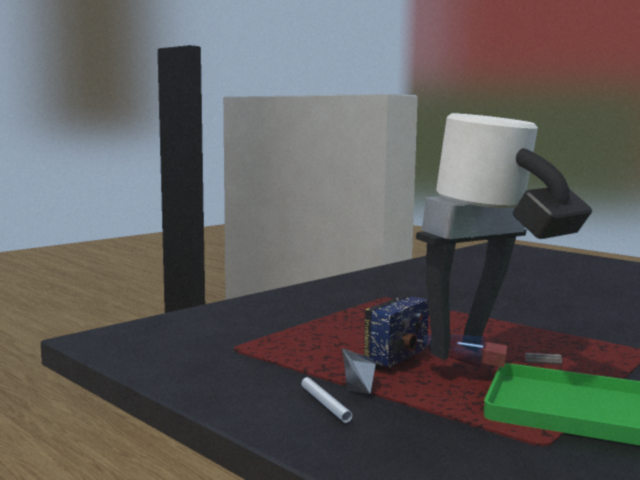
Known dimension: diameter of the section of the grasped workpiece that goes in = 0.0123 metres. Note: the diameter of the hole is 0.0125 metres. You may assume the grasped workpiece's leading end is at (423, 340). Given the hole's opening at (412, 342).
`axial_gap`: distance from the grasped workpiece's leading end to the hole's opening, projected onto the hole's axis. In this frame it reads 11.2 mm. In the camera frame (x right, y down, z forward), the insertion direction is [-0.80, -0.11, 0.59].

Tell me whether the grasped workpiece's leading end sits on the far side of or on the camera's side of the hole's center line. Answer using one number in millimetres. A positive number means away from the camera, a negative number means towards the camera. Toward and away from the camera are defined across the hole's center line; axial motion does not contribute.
-3.0
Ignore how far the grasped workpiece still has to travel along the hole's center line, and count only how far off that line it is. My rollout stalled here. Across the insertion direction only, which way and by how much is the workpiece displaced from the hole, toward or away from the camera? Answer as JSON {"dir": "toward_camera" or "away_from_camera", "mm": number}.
{"dir": "toward_camera", "mm": 3.0}
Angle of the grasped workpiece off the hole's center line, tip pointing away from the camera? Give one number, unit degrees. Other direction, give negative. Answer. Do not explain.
-21
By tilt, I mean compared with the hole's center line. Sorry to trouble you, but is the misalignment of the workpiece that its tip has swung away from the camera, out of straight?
No
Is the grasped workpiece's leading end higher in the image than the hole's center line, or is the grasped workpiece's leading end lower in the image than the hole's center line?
Higher
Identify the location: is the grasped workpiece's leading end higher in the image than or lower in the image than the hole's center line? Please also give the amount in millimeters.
Higher, 3.9 mm
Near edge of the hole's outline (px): (409, 342)
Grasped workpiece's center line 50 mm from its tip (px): (480, 351)
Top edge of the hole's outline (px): (414, 335)
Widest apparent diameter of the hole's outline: 14 px
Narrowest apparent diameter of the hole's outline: 6 px
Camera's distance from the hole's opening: 64.4 cm
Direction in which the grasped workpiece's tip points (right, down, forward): [-0.95, -0.15, 0.26]
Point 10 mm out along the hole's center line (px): (422, 345)
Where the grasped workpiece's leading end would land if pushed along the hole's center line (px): (412, 338)
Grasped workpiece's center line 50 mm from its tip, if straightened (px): (475, 352)
